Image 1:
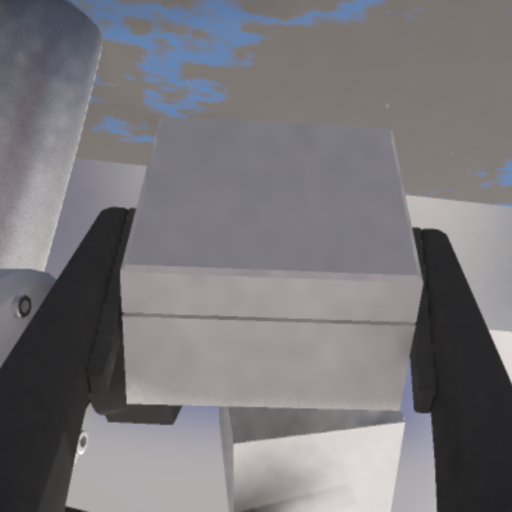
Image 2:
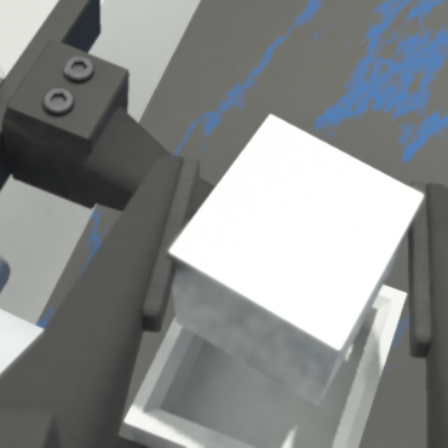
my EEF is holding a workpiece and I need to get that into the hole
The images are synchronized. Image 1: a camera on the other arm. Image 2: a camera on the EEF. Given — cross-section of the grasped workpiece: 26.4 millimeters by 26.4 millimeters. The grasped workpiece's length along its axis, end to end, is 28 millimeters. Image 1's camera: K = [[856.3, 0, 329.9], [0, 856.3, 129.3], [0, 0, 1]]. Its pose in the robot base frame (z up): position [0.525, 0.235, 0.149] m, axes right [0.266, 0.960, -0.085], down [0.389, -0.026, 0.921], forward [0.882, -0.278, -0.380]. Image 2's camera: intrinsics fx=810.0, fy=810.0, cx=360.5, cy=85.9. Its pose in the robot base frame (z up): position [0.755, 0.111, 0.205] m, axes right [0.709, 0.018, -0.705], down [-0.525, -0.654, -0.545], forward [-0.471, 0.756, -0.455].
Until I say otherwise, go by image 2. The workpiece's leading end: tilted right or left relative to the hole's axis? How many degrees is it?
Left, 2°
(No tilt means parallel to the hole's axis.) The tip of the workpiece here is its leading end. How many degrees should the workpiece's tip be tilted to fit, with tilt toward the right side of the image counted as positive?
2°
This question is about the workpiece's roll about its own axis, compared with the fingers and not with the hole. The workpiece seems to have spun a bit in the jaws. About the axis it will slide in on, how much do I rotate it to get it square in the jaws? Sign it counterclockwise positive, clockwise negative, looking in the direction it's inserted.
24°
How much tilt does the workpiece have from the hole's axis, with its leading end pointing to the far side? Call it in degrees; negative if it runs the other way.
-1
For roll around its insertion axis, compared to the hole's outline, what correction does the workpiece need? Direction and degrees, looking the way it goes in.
Counterclockwise 9°
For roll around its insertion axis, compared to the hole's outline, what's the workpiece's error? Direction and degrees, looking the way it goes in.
Clockwise 9°
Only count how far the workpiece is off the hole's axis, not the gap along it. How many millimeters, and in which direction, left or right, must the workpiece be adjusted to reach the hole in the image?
1.5 mm, left
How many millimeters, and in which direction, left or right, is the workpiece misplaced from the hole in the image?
1.5 mm, right
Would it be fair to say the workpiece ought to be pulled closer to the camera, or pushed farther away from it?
pulled
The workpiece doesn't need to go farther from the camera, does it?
No, it doesn't.
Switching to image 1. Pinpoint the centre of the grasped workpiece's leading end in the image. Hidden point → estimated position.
(305, 365)
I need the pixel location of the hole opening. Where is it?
(267, 312)
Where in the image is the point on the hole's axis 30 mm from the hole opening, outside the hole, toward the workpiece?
(259, 440)
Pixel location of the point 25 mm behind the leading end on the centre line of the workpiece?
(299, 462)
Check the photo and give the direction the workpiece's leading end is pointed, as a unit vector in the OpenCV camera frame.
[0.06, -0.84, -0.53]
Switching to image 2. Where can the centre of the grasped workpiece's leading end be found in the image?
(288, 295)
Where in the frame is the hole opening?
(274, 353)
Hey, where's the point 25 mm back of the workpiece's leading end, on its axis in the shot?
(300, 231)
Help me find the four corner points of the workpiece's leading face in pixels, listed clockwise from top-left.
(262, 198), (391, 269), (318, 406), (176, 322)
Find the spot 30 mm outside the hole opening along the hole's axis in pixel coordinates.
(278, 292)
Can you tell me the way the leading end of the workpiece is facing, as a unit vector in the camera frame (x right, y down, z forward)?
[-0.14, 0.58, 0.80]
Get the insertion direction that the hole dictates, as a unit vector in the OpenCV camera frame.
[-0.11, 0.57, 0.82]
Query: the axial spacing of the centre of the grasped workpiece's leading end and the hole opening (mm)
11.0 mm
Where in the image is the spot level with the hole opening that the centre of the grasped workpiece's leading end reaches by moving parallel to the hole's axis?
(285, 316)
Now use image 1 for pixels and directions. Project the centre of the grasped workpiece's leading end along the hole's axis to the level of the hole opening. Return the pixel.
(310, 315)
